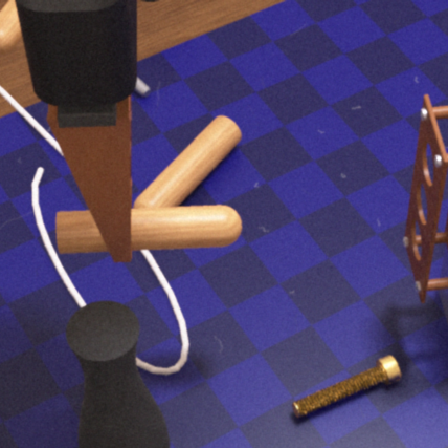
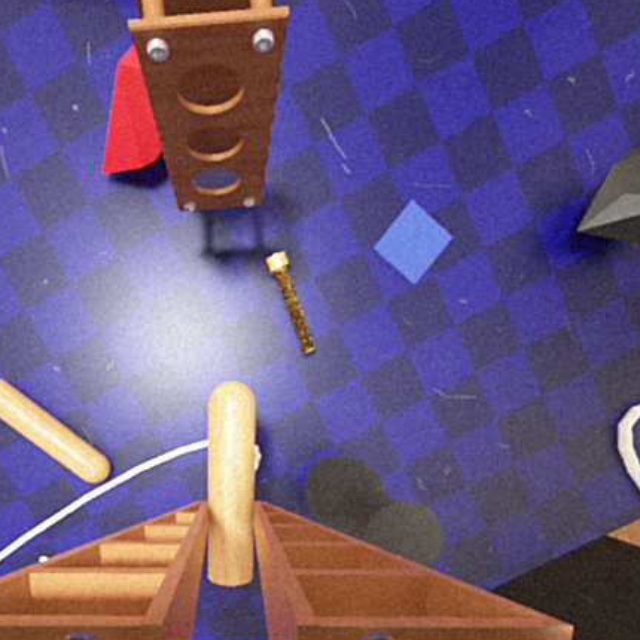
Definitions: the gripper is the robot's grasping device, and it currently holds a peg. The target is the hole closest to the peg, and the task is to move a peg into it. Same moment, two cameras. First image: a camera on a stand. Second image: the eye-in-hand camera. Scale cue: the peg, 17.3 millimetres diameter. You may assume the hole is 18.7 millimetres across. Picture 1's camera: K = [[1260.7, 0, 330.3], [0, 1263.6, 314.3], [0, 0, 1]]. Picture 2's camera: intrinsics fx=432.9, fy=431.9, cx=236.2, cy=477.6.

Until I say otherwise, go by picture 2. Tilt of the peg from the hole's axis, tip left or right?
right
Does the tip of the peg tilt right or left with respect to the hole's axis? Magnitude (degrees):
5° right
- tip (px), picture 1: [241, 225]
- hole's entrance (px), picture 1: [421, 202]
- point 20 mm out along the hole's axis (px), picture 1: [375, 207]
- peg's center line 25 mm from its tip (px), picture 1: [181, 227]
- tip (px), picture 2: [232, 381]
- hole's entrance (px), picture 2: [214, 144]
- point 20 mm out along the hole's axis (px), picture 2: [219, 210]
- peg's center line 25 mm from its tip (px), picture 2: [231, 449]
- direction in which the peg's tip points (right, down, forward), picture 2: [0.01, -0.99, -0.16]
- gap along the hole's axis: 77.0 mm
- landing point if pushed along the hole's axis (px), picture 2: [212, 147]
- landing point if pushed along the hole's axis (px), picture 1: [421, 204]
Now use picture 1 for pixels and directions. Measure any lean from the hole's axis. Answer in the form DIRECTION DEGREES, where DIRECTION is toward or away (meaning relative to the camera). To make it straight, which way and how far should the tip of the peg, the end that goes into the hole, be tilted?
away 3
